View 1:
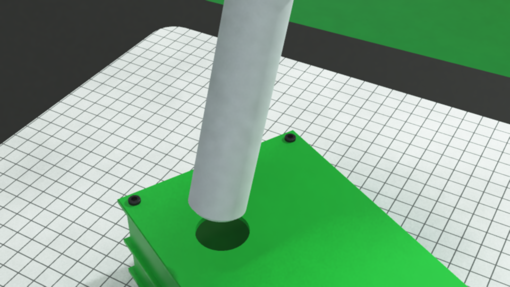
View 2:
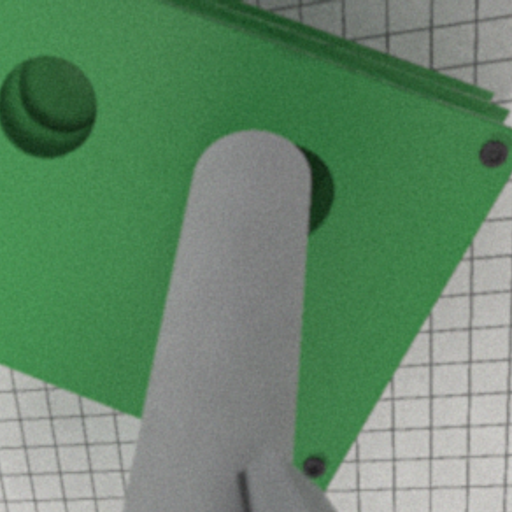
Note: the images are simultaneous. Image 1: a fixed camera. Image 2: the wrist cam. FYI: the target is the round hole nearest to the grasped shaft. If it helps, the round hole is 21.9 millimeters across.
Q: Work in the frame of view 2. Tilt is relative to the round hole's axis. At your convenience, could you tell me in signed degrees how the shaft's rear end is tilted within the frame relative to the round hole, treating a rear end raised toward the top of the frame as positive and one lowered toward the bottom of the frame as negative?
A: -15°

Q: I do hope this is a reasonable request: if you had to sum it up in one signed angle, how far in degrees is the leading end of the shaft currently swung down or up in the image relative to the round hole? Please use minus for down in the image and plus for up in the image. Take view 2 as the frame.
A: +15°

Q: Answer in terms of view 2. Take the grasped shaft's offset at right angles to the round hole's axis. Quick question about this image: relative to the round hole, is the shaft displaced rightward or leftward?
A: It's displaced leftward.

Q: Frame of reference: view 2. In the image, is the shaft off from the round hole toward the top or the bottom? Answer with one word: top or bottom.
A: top

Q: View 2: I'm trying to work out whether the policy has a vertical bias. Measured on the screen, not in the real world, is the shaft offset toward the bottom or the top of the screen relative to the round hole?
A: Top
